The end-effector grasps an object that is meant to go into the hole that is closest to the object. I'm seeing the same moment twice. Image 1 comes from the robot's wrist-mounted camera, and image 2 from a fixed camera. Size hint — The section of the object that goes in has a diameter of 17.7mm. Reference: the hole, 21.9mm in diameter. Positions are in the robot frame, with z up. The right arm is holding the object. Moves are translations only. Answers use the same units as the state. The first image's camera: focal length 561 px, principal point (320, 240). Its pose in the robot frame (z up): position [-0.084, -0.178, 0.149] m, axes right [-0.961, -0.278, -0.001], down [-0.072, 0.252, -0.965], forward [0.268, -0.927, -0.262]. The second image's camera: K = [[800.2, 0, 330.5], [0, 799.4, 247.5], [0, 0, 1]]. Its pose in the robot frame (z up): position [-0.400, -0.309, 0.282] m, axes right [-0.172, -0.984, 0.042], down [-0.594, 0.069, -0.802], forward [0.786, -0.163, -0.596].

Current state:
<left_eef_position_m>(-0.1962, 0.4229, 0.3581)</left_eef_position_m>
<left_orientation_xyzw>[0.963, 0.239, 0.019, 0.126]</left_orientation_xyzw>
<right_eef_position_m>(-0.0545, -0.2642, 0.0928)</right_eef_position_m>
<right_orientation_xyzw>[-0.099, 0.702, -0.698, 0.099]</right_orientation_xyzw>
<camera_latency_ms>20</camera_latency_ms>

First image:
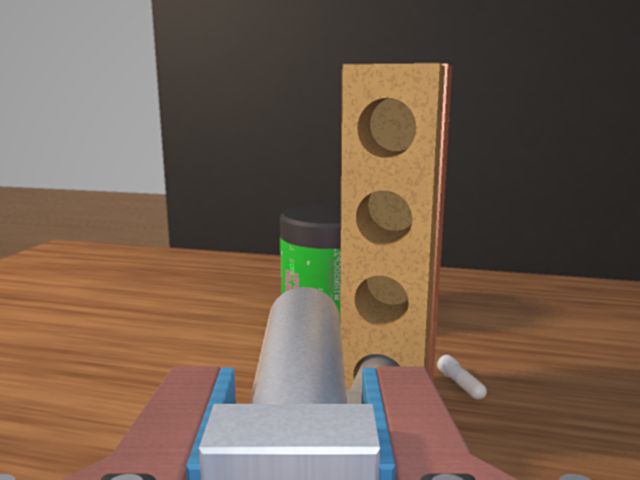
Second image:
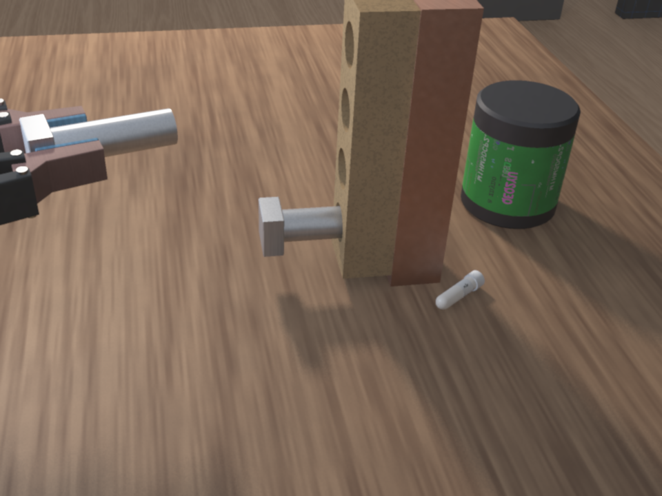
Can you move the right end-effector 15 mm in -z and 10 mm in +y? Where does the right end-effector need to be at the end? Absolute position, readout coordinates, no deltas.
(-0.0545, -0.2542, 0.0778)
